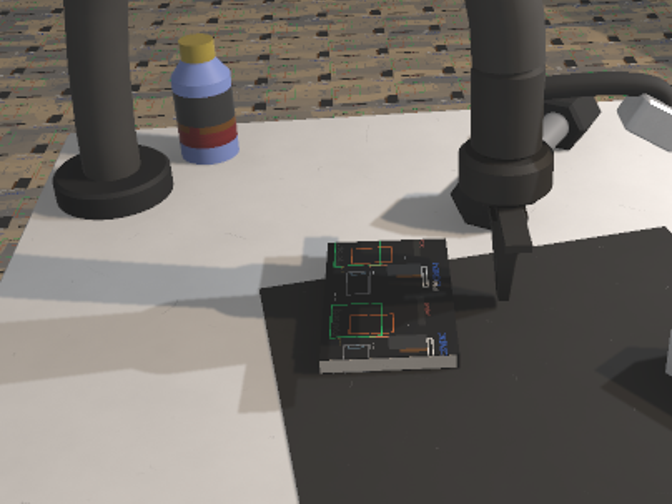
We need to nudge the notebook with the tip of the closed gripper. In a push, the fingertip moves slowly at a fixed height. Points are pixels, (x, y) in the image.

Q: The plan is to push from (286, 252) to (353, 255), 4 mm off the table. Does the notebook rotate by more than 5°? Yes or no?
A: Yes
